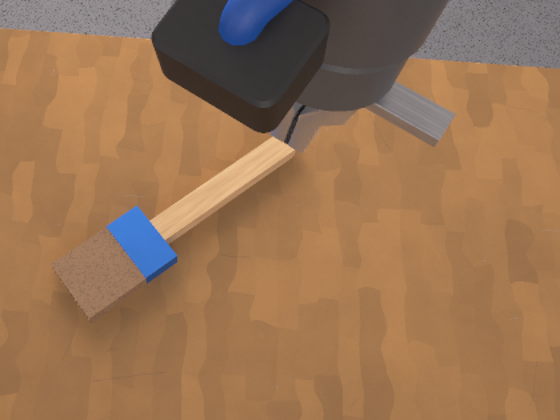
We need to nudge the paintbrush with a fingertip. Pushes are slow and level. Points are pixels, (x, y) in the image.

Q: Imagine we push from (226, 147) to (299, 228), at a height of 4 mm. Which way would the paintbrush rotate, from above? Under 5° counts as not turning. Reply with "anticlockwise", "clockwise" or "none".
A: clockwise
